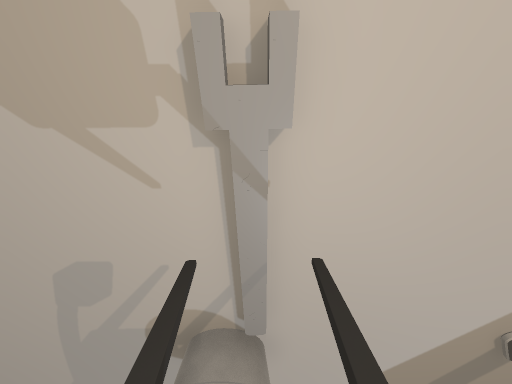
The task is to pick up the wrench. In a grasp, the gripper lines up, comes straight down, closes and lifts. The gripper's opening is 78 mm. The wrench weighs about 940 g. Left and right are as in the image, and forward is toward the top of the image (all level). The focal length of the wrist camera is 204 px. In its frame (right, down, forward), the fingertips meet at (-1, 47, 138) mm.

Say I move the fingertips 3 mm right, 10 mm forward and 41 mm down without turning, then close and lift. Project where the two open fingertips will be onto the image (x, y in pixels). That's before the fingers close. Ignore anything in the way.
(210, 214) and (304, 213)

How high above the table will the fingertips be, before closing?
5 mm

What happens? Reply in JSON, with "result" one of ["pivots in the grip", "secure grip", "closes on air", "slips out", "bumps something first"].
{"result": "secure grip"}
